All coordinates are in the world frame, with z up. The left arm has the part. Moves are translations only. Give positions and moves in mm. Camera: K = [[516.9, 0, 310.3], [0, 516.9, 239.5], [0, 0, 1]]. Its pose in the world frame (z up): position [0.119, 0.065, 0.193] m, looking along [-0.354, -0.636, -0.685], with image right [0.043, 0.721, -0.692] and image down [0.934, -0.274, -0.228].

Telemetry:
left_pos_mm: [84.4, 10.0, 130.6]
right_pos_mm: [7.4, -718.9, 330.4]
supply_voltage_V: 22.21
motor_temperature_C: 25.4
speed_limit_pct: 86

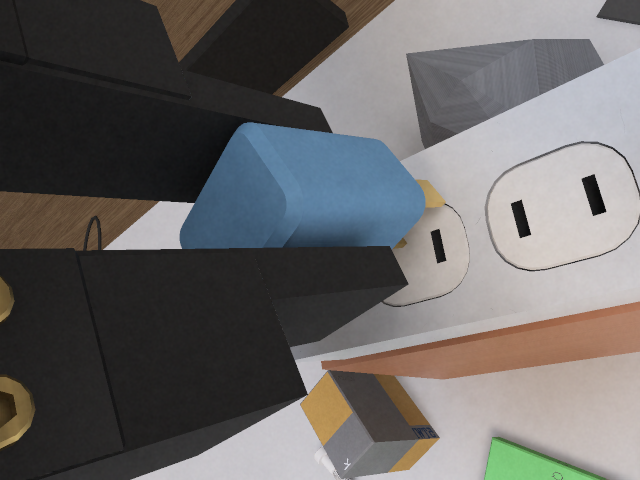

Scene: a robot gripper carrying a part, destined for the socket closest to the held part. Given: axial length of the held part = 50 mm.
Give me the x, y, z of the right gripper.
[7.4, -718.9, 330.4]
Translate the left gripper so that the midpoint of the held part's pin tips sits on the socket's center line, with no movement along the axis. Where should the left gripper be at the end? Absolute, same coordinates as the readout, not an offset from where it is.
[92.1, 6.6, 129.8]
